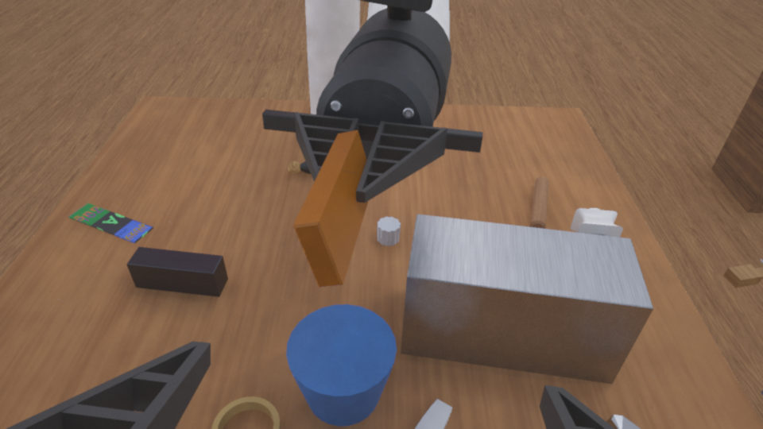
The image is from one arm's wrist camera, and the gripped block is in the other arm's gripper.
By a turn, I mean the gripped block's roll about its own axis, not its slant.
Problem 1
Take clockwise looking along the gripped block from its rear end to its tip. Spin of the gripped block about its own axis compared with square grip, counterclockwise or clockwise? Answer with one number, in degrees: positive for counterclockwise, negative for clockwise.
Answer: -17
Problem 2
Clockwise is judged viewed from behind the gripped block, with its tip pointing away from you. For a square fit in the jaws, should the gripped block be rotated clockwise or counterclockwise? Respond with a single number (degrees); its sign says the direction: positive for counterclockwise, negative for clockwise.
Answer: 17
